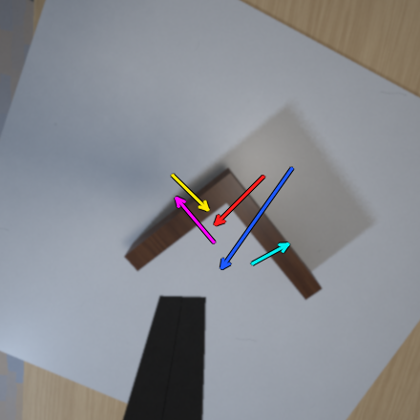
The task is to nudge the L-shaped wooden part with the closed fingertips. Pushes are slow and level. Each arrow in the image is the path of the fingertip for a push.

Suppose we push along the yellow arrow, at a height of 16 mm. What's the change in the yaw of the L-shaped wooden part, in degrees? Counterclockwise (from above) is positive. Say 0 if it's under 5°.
0
